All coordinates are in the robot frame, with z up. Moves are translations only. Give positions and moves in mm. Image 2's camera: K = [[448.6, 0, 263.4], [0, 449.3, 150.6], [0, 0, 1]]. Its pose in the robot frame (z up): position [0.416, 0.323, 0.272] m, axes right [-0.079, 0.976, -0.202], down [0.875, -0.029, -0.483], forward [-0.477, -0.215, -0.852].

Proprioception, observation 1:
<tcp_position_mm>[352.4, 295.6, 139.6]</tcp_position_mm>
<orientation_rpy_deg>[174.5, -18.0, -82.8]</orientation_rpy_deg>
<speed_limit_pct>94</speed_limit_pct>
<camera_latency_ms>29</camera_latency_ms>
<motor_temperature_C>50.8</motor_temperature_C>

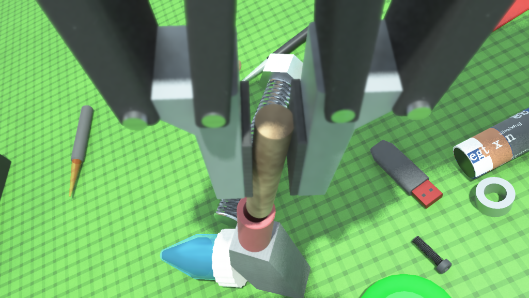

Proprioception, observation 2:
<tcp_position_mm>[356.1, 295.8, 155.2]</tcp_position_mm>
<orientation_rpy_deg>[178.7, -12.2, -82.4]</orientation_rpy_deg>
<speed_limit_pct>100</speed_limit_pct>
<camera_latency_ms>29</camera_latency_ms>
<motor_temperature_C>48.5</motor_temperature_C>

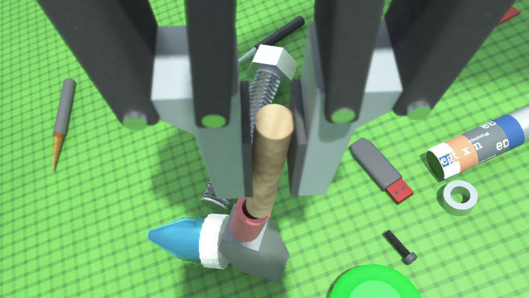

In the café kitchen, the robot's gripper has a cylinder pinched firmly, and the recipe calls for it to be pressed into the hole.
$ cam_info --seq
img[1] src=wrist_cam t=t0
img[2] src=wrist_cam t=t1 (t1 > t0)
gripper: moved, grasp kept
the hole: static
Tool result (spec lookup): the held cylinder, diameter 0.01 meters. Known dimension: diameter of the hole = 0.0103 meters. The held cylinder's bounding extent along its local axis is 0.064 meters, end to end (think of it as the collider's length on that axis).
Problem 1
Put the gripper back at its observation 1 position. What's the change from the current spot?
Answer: [-3.7, -0.2, -15.6]
